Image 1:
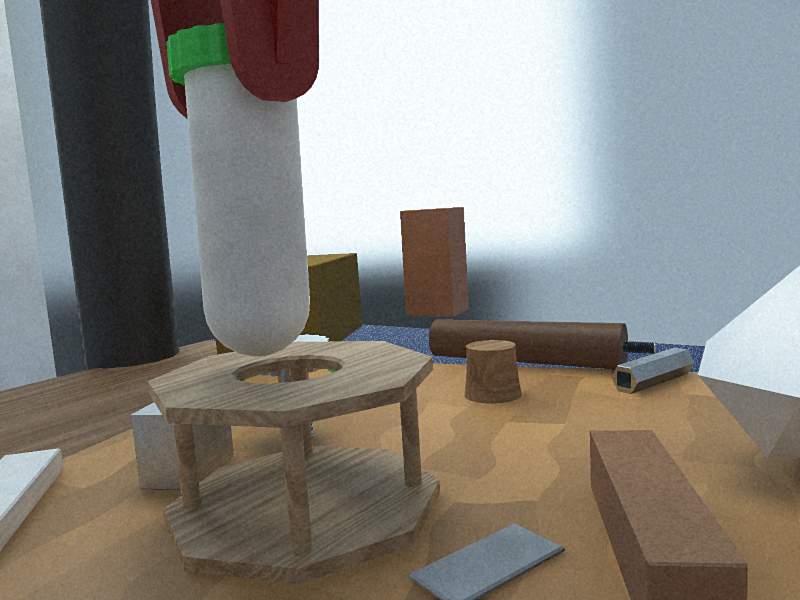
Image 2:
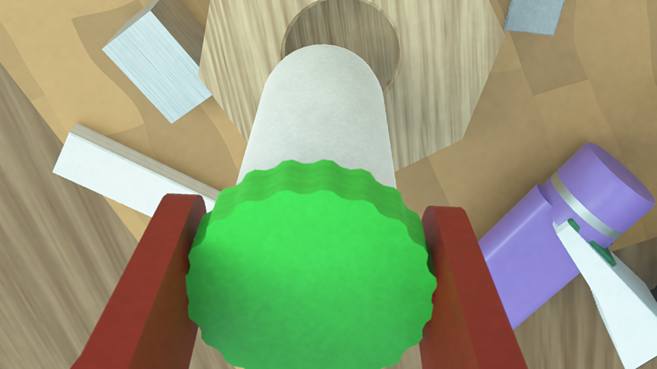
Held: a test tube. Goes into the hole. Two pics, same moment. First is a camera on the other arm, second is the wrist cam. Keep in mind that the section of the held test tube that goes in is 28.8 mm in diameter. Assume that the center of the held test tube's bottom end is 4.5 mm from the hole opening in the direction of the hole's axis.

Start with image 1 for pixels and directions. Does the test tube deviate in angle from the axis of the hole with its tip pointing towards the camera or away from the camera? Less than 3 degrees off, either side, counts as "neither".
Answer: neither

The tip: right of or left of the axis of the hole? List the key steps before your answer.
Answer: Tip at [261, 354], hole at [289, 368]
Gap along the axis ≈ 4.5 mm
Pushed straight in, it lands at [262, 370]
Its miss has a component of 26.6 px left
Scale that way ≈ 3.64 px/mm
Offset = 26.6 / 3.64 = 7.3 mm
Answer: left

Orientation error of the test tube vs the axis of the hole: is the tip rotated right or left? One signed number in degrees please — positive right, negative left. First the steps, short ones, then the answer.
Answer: Tip at [261, 354]
50 mm back along its center line: [247, 172]
If it were straight, that would be at [244, 172]
The difference has a component of 3.6 px right
At about 3.8 px/mm, that's 3.6 / 3.8 = 0.9 mm
Its tail end leans asin(0.9 / 50) = 1° that way, so its tip points left
Answer: -1

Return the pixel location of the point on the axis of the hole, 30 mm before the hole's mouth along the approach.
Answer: [279, 261]

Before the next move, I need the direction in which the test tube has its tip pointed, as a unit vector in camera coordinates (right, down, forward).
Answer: [0.05, 0.99, 0.11]

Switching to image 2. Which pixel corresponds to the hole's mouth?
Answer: [342, 56]

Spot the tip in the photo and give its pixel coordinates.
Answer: [324, 85]

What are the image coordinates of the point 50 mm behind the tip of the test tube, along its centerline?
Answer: [317, 182]

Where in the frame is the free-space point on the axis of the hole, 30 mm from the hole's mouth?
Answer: [343, 106]

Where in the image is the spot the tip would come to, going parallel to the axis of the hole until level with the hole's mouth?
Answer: [324, 78]

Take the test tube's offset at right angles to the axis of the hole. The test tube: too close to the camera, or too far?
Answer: Too far
